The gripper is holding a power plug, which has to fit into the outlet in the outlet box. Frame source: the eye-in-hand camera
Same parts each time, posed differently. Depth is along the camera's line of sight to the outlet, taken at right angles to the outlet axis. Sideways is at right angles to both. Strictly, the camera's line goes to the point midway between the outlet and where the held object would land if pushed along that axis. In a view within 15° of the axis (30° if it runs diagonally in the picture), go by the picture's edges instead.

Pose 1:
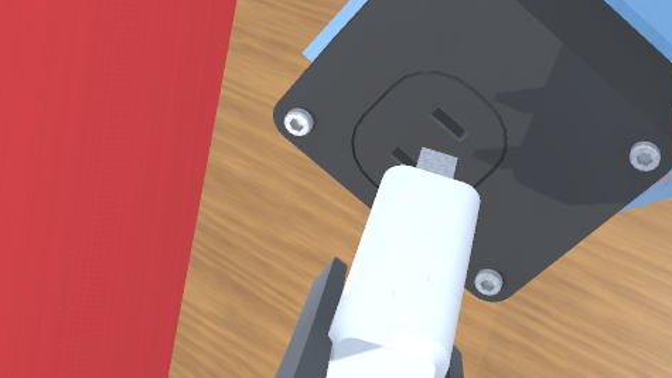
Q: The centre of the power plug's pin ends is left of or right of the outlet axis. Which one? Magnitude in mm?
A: 3.5 mm right
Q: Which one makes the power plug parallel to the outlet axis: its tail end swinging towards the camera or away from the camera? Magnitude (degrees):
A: 0 deg
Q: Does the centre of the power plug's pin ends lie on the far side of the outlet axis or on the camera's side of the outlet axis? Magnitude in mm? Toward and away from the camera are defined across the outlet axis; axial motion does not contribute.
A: 2.6 mm to the camera's side
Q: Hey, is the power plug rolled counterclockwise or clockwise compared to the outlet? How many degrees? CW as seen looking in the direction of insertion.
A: 23 deg counterclockwise
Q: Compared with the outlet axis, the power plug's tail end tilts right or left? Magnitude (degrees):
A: 7 deg right
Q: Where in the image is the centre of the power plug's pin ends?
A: (429, 182)
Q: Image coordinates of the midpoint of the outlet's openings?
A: (427, 143)
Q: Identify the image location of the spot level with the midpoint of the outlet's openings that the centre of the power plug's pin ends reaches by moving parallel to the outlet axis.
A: (449, 142)
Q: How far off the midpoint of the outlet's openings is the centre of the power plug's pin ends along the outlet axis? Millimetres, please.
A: 13.2 mm

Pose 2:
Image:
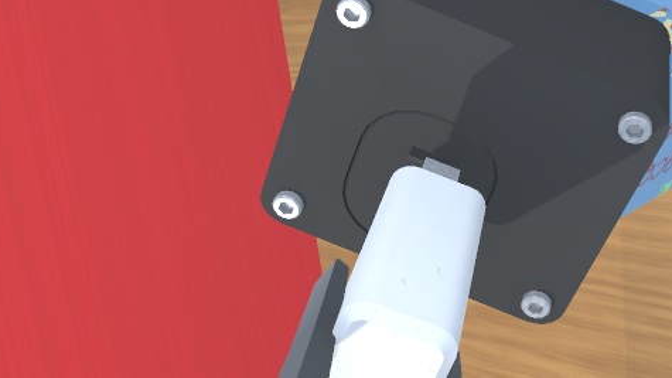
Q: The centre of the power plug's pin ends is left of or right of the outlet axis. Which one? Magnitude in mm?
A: 2.4 mm right
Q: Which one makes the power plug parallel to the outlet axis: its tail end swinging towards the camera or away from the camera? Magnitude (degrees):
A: 6 deg away
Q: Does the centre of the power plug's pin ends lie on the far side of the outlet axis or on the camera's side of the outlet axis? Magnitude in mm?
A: 0.1 mm to the far side
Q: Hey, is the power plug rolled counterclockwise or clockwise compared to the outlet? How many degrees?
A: 0 deg
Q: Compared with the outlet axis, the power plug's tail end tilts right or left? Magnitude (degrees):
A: 2 deg right
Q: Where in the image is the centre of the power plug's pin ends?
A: (429, 194)
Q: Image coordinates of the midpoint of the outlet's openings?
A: (418, 185)
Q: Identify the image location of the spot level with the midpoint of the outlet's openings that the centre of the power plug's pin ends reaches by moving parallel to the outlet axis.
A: (431, 190)
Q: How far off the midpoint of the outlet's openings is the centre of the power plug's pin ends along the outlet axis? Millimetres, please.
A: 1.0 mm

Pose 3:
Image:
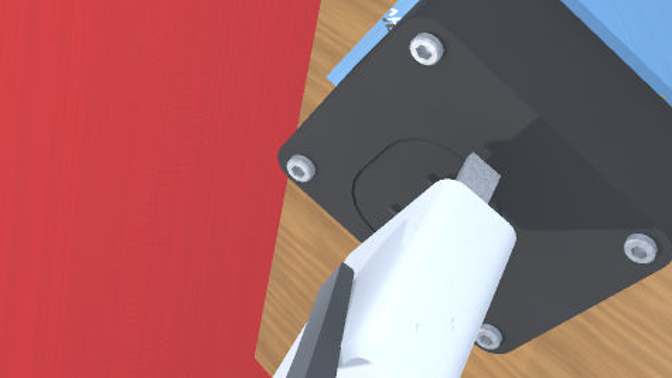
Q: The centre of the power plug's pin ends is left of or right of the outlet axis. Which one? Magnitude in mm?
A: 3.7 mm right
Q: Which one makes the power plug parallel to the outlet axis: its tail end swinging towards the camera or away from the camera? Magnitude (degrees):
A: 3 deg away
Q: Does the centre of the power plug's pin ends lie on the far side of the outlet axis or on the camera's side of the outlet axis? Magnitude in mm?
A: 13.2 mm to the camera's side
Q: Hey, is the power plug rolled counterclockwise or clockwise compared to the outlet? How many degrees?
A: 0 deg
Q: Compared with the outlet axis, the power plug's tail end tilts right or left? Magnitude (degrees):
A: 3 deg right
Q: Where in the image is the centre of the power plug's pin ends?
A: (462, 182)
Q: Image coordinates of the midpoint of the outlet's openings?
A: (424, 204)
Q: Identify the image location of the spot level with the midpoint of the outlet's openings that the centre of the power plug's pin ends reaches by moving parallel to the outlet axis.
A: (468, 173)
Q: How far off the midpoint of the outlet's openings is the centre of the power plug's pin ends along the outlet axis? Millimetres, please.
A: 2.5 mm

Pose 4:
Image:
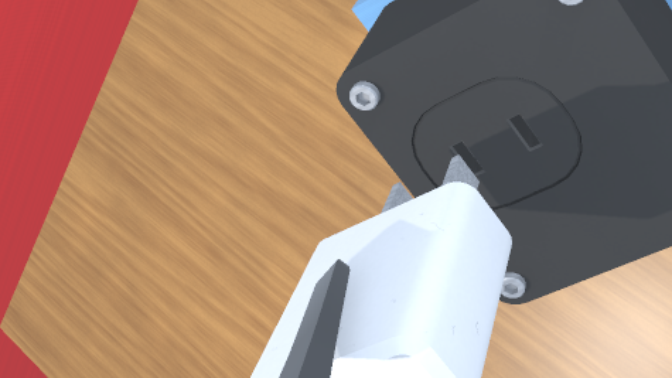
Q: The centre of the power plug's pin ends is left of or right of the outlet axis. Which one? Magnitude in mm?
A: 7.9 mm left
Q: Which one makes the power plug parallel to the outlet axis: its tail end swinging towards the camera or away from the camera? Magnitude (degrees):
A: 0 deg
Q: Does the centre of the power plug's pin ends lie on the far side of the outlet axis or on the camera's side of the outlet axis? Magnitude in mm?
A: 3.5 mm to the far side
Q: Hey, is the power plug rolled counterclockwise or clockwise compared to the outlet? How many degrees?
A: 0 deg
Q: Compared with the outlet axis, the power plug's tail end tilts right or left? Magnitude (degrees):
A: 0 deg
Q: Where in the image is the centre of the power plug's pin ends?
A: (436, 182)
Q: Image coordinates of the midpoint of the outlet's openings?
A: (495, 146)
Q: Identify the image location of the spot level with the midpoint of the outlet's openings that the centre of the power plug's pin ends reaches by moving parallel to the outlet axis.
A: (449, 146)
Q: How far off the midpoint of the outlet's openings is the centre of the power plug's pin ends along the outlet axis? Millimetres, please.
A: 10.5 mm

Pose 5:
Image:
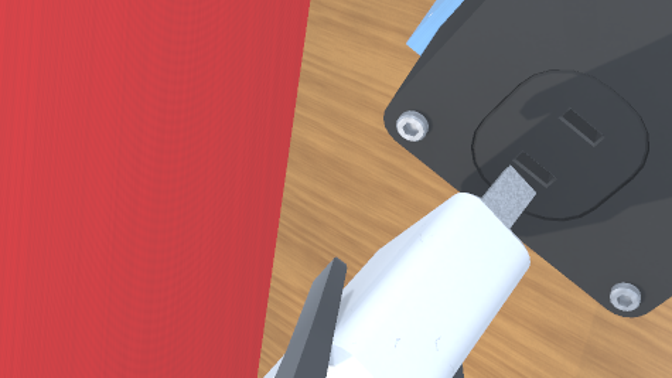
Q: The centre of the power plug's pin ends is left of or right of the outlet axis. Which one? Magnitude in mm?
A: 6.3 mm left
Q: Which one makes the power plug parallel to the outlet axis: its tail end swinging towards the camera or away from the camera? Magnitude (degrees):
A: 7 deg towards
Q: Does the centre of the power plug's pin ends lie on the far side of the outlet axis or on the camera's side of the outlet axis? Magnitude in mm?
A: 10.3 mm to the far side
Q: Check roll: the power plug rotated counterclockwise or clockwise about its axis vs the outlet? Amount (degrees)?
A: 2 deg clockwise
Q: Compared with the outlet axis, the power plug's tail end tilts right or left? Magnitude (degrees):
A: 13 deg left
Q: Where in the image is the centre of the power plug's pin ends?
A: (500, 193)
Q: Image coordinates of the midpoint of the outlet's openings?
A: (557, 148)
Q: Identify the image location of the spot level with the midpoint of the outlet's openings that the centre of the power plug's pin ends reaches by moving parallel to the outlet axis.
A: (506, 180)
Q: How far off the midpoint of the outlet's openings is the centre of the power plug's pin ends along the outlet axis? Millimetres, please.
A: 3.8 mm

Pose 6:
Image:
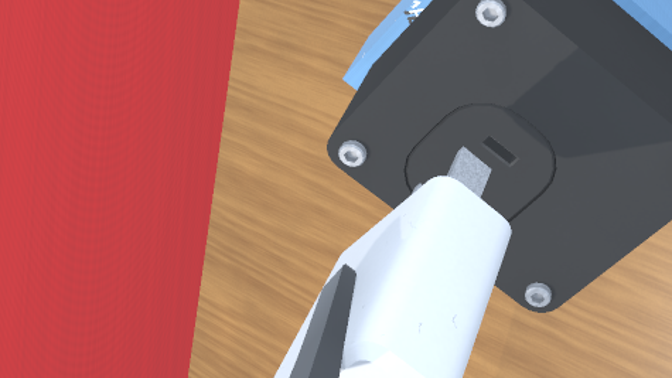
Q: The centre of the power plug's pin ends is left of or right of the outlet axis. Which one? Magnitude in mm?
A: 4.1 mm left
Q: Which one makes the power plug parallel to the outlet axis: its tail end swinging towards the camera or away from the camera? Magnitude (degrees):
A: 5 deg towards
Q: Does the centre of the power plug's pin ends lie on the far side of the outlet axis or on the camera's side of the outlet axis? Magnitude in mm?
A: 11.7 mm to the camera's side
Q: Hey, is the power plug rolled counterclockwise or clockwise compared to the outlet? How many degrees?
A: 1 deg clockwise
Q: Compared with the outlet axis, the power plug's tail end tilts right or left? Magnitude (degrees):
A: 4 deg left
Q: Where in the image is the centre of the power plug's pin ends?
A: (453, 177)
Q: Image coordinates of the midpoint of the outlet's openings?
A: (479, 169)
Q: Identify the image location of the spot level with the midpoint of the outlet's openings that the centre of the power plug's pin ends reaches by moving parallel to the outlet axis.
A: (474, 116)
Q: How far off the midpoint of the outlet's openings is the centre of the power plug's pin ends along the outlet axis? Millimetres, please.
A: 19.0 mm

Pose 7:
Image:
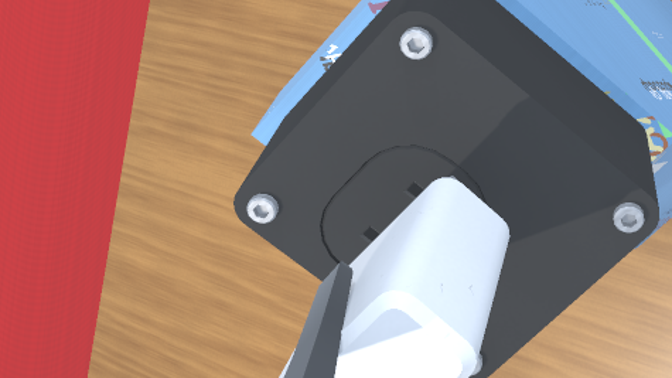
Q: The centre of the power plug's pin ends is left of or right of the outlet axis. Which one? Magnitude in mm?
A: 5.9 mm right
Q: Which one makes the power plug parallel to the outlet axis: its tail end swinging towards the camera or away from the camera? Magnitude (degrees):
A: 3 deg away
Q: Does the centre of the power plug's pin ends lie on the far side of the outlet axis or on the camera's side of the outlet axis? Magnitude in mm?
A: 5.7 mm to the camera's side
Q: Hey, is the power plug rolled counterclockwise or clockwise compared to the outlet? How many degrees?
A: 0 deg
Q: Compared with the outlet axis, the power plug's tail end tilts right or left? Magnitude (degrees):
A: 5 deg left
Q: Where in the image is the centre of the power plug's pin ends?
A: (440, 211)
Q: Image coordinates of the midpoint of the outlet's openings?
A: (402, 221)
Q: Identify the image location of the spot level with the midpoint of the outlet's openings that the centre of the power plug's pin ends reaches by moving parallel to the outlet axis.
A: (442, 203)
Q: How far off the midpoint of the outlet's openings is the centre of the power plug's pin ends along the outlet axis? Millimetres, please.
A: 2.7 mm

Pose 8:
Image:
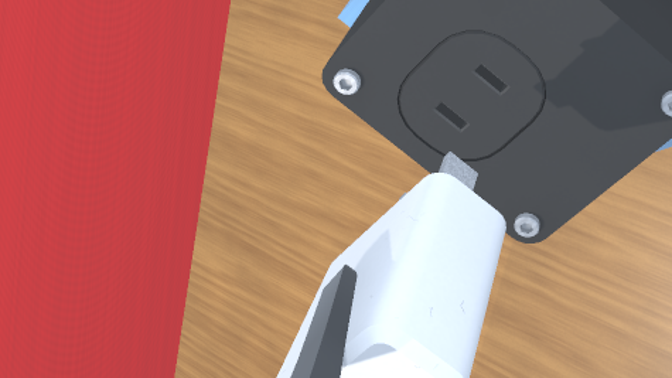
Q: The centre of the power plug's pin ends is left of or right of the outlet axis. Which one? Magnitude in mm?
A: 0.0 mm
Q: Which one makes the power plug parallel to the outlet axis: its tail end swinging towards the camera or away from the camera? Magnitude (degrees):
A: 0 deg
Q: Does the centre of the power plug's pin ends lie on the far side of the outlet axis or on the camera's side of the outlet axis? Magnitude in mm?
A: 0.0 mm
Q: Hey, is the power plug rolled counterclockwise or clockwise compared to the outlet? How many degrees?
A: 0 deg
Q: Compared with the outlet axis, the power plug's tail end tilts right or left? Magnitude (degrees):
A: 0 deg
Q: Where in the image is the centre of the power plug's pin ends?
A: (439, 184)
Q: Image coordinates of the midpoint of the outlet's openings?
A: (470, 98)
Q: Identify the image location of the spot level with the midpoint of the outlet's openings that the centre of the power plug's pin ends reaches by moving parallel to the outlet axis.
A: (470, 98)
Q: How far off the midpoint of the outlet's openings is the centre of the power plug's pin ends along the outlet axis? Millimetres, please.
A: 28.0 mm
